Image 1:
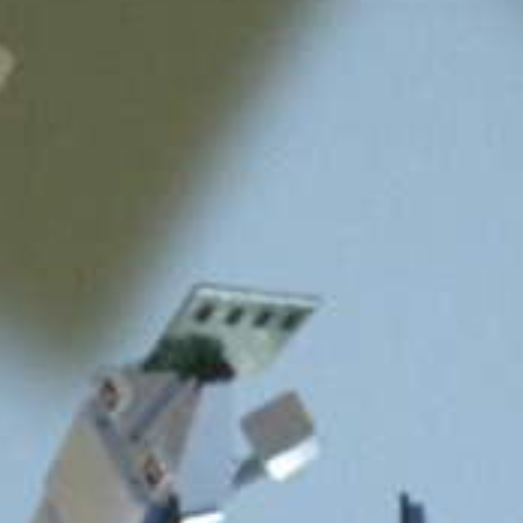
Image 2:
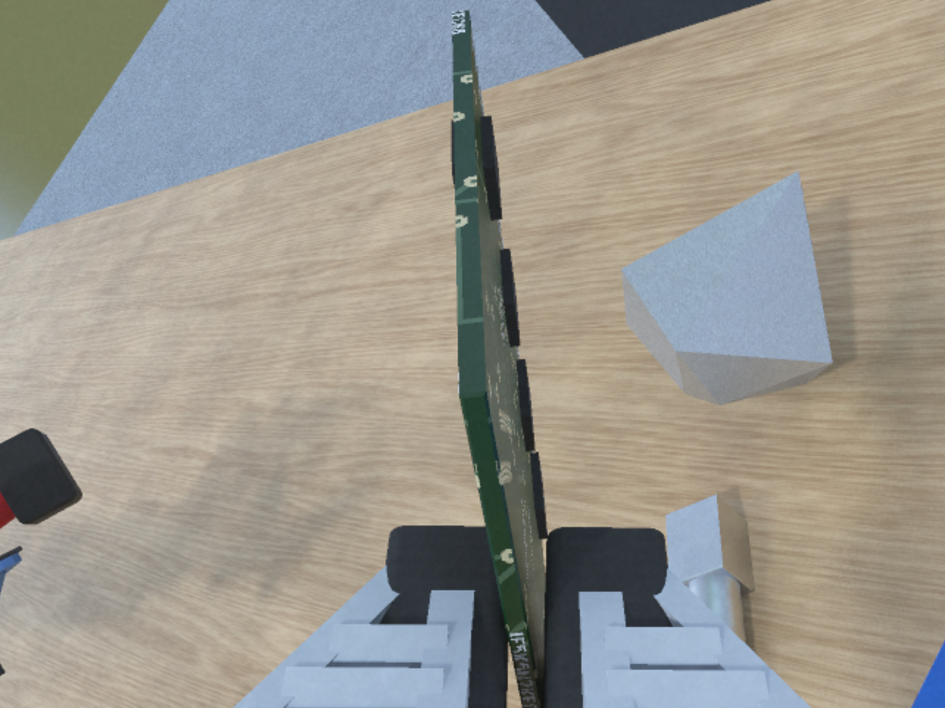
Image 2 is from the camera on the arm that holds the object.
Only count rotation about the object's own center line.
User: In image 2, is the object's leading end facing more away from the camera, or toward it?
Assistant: away
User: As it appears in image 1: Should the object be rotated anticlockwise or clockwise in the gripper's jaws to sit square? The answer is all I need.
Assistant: anticlockwise
